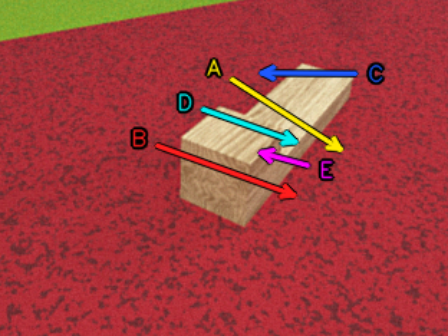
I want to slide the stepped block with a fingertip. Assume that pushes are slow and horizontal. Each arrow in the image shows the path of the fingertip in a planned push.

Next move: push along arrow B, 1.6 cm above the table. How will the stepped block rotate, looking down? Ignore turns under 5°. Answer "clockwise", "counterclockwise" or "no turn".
counterclockwise
